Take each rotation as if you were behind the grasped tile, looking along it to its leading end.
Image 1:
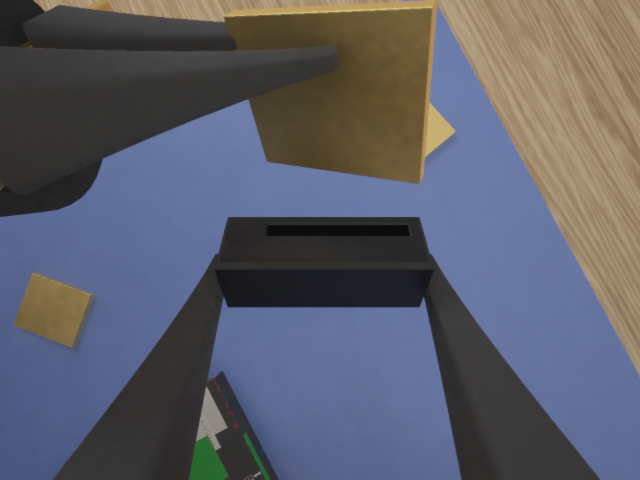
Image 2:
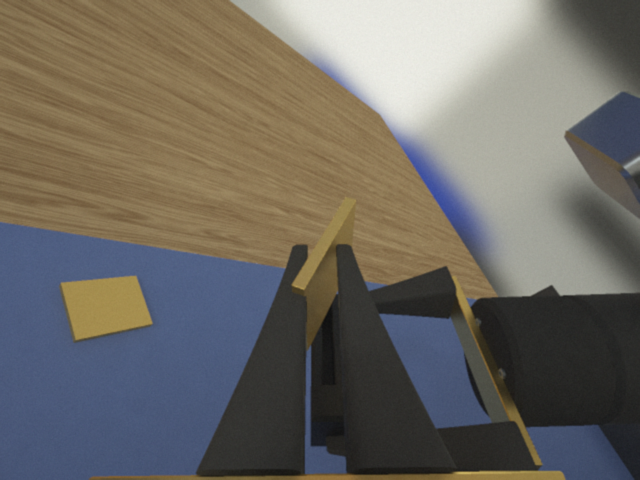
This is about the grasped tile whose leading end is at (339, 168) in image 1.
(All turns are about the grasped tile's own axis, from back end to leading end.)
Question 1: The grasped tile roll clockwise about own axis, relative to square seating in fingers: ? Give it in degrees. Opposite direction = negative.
24.4

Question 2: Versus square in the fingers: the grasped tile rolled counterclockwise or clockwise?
Clockwise
